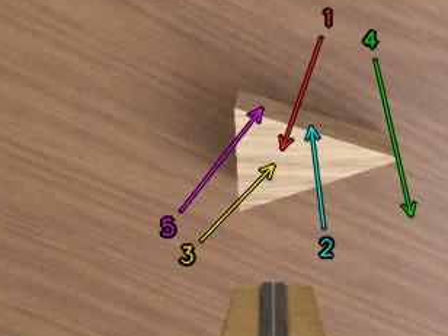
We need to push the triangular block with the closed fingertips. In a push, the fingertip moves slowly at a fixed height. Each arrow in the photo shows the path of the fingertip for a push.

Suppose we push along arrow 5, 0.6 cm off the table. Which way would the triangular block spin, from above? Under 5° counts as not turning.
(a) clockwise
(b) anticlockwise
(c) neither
a
